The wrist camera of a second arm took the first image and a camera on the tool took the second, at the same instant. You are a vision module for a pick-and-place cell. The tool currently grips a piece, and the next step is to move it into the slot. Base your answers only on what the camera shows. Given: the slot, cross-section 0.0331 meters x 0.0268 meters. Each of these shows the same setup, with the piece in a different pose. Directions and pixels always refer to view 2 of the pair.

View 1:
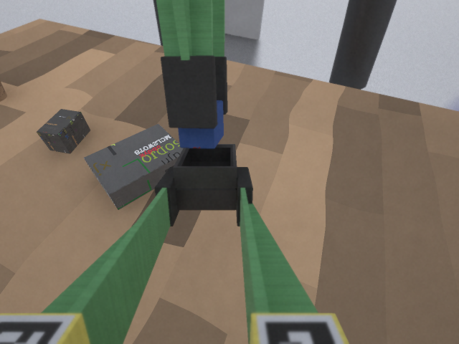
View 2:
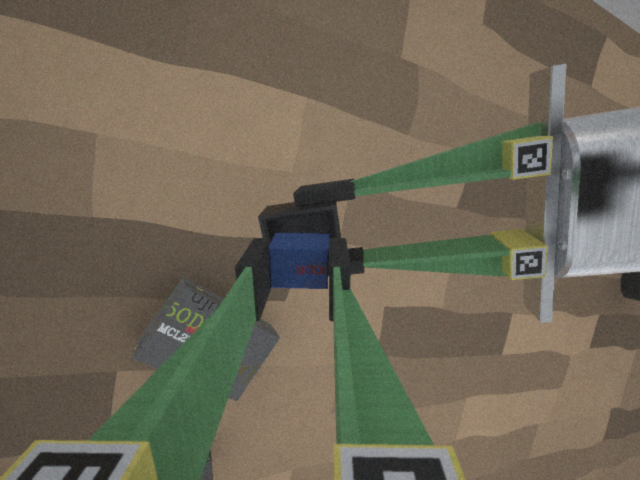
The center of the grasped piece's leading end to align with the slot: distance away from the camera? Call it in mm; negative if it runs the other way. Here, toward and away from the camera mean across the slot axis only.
-2.0
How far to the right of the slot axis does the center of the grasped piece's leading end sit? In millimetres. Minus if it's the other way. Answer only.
1.1
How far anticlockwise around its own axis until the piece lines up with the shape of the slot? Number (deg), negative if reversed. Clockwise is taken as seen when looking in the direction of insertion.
10
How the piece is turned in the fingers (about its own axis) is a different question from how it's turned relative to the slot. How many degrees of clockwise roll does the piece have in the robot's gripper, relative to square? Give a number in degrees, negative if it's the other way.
1
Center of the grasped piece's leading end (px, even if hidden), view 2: x=302, y=251
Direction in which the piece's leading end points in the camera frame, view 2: [0.02, -0.32, 0.95]

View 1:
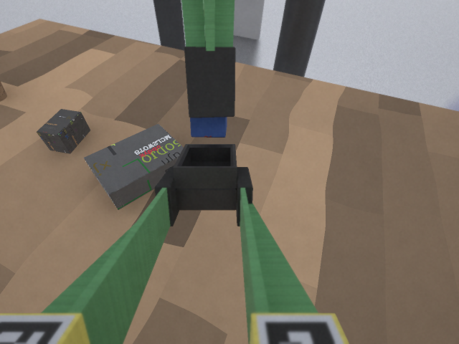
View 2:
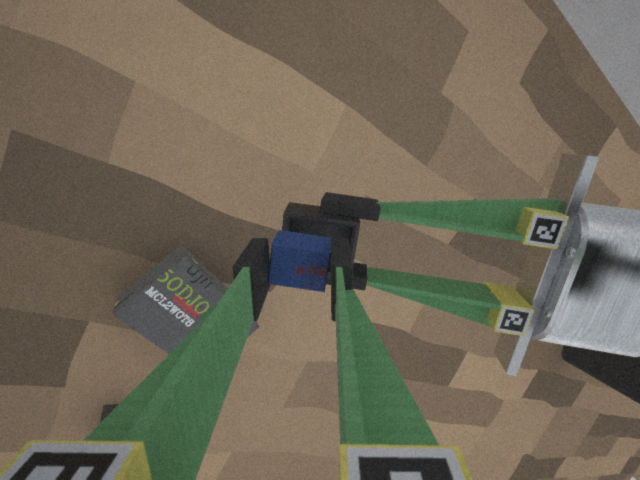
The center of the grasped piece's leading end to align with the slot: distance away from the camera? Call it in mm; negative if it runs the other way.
1.1
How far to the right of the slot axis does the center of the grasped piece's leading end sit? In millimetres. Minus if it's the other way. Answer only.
-7.4
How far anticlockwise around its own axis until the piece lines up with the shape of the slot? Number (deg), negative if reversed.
1
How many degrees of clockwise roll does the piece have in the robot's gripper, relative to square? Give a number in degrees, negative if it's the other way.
9
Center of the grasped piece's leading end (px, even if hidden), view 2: x=302, y=251
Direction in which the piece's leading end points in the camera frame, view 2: [0.03, -0.30, 0.95]

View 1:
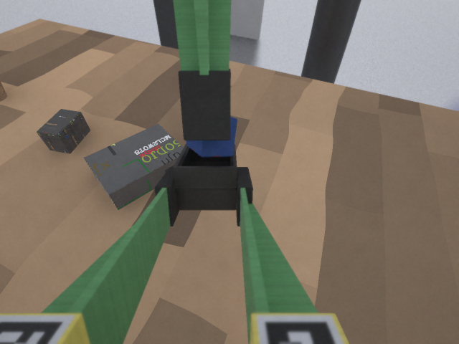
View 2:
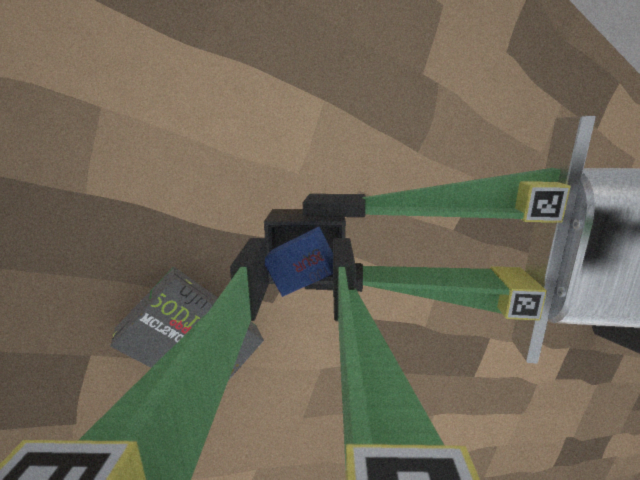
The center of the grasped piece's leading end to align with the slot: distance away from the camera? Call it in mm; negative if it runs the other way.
0.2
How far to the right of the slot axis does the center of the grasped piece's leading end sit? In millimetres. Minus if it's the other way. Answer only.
0.1
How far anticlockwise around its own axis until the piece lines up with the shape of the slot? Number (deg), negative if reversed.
-27
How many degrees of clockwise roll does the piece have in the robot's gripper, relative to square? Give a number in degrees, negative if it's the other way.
-27
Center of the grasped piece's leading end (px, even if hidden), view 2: x=305, y=254
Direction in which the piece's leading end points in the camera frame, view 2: [0.13, -0.20, 0.97]

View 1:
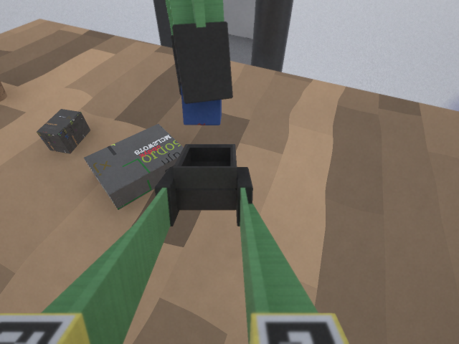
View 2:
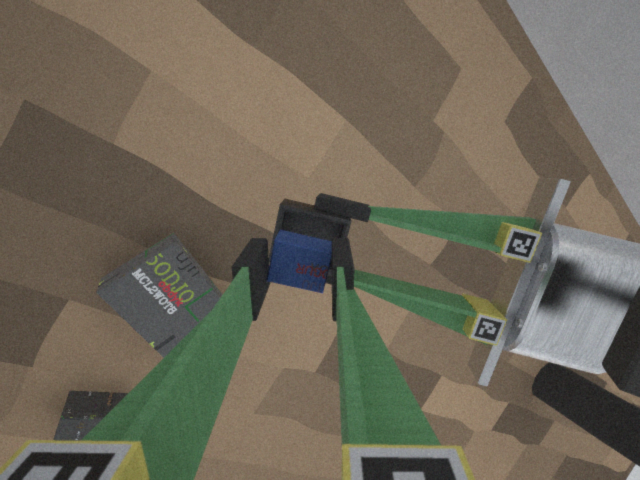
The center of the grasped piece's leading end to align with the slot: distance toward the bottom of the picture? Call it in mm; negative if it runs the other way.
-1.0
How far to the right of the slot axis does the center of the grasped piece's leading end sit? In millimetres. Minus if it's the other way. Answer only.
-2.9
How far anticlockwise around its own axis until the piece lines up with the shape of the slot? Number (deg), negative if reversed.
0
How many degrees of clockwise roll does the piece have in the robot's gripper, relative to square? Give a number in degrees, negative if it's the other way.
14
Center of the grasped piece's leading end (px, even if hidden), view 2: x=301, y=253
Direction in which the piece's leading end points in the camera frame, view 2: [0.00, -0.24, 0.97]

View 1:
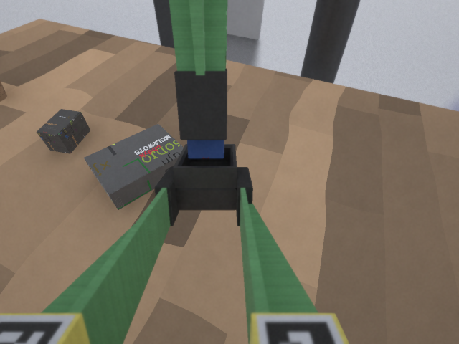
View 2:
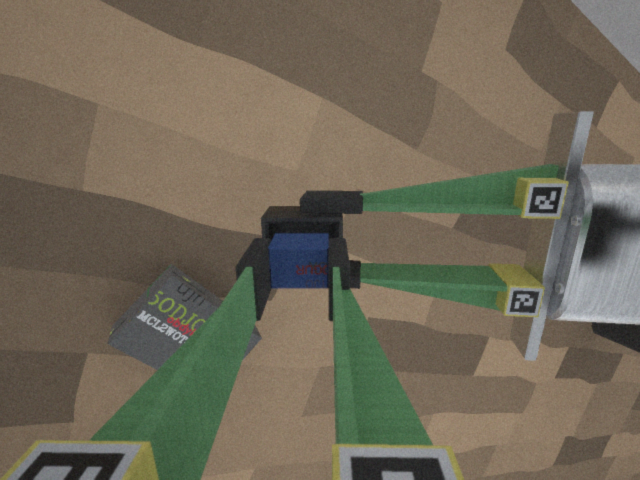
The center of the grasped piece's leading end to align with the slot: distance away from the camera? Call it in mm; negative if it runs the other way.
0.0
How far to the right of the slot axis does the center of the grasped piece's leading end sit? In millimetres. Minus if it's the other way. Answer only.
0.0
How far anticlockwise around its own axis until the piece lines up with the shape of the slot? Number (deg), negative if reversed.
0
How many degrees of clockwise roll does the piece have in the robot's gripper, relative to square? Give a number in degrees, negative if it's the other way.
0
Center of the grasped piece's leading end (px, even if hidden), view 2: x=302, y=251
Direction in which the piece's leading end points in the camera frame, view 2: [0.02, -0.32, 0.95]
